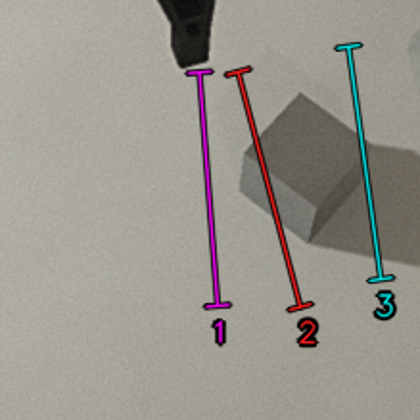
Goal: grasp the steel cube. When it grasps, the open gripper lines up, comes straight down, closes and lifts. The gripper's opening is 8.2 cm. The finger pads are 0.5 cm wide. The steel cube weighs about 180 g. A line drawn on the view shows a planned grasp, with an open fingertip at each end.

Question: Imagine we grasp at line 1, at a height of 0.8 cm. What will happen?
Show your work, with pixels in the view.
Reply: Open fingertips: [199, 72] and [217, 305]
Way in: clear.
Between the pads: nothing. They close 0.8 cm to the side of it.
Answer: The fingers miss it, and close on air.
